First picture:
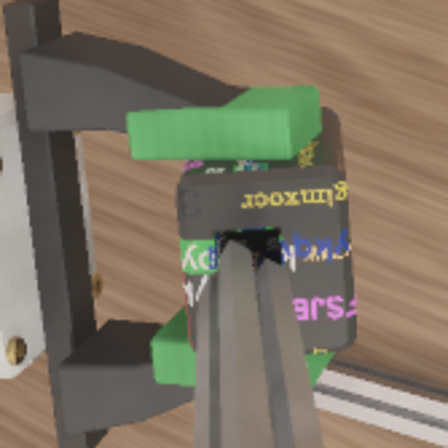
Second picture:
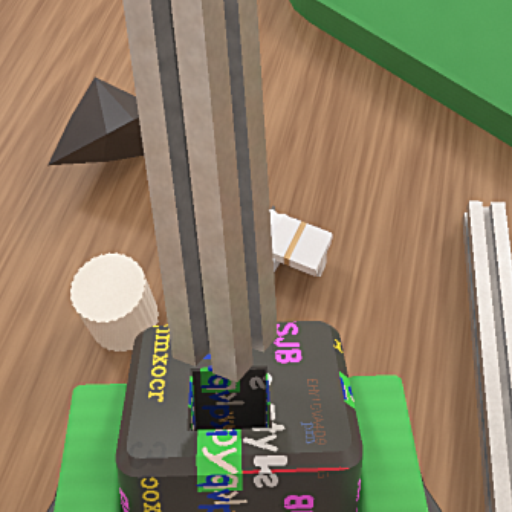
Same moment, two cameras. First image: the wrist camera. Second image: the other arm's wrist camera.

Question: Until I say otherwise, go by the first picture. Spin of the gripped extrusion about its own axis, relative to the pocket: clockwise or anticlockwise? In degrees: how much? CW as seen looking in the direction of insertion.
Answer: clockwise, 33°
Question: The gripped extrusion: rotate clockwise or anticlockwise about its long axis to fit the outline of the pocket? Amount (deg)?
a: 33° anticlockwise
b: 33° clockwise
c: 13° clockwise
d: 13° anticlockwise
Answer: a
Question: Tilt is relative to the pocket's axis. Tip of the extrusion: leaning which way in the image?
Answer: Left
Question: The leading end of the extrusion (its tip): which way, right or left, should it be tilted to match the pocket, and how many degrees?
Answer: Right, 4°
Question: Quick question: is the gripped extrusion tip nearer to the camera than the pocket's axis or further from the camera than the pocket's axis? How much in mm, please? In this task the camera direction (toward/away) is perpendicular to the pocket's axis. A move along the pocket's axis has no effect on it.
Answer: nearer, 0.1 mm
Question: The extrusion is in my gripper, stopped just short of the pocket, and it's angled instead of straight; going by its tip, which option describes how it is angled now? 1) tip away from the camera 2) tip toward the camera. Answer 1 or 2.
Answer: 1
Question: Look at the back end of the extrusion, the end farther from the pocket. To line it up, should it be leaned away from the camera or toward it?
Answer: Away
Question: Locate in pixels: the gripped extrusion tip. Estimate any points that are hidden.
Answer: (242, 282)
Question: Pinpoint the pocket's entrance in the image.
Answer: (249, 261)
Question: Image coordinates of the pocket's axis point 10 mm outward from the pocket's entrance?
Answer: (246, 283)
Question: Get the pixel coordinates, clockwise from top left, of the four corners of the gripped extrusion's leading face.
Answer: (229, 239), (286, 268), (255, 324), (198, 295)
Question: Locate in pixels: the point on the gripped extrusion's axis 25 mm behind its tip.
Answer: (247, 337)
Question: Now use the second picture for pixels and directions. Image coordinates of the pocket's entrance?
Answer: (229, 396)
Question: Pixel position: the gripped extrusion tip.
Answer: (226, 346)
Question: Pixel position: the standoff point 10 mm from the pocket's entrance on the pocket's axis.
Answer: (227, 342)
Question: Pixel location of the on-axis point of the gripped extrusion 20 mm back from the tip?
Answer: (212, 212)
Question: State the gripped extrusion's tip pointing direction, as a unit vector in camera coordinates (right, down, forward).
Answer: [0.07, 0.91, 0.40]
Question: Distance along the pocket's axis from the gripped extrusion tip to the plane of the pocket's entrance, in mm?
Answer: 9.8 mm
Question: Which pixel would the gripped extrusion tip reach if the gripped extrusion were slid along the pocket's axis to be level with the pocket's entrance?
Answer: (227, 399)
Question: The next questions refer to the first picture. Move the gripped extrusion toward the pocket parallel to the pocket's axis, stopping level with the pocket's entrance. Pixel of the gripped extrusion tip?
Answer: (246, 260)
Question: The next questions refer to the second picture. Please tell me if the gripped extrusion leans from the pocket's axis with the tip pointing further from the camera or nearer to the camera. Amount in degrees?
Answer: nearer, 5°
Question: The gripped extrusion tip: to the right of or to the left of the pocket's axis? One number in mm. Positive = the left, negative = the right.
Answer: 0.2
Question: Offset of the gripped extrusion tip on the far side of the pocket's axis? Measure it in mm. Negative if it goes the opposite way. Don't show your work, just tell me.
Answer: -0.5
